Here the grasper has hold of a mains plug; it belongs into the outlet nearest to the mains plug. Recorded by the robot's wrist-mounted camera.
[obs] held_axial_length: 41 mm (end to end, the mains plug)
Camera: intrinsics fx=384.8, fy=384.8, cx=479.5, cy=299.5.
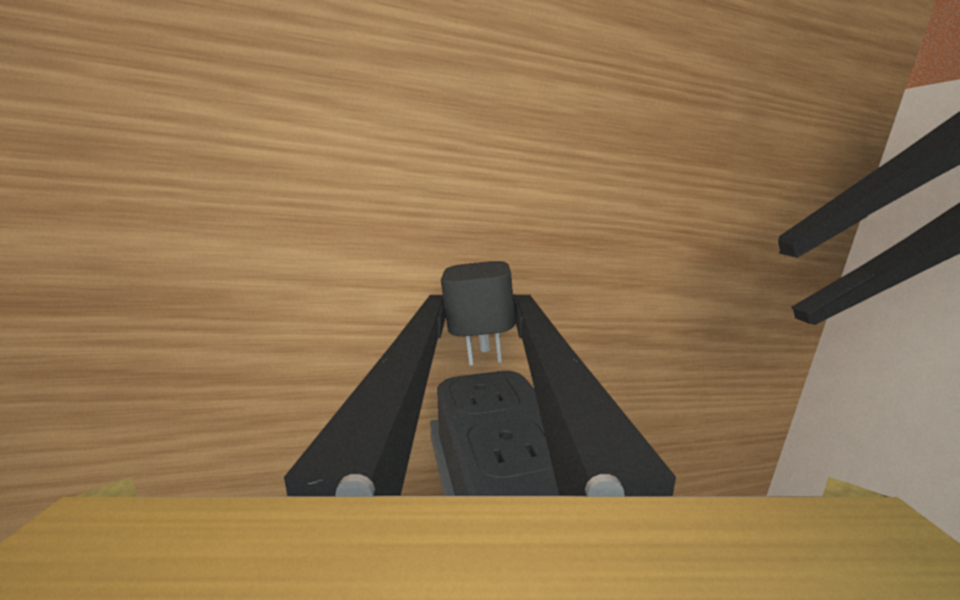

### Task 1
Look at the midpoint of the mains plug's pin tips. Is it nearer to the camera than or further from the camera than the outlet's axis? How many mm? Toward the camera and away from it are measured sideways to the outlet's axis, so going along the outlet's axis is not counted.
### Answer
1.3 mm nearer
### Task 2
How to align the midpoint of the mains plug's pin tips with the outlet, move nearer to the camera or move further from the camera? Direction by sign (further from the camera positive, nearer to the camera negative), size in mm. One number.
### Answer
1.3
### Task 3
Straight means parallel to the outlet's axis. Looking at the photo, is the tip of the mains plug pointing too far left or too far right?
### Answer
It's pointing too far right.
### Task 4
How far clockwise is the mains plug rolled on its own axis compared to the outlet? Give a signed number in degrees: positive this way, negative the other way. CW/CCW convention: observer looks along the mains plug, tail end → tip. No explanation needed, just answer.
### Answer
14.9
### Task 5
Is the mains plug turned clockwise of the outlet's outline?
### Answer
Yes.
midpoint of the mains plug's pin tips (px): (485, 356)
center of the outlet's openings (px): (483, 392)
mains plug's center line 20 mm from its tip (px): (480, 315)
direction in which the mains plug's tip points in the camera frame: [0.11, 0.95, 0.30]
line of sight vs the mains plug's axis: 64.0 deg
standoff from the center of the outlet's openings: 19.9 mm
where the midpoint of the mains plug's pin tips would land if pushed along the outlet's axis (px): (485, 394)
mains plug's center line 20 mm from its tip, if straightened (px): (485, 315)
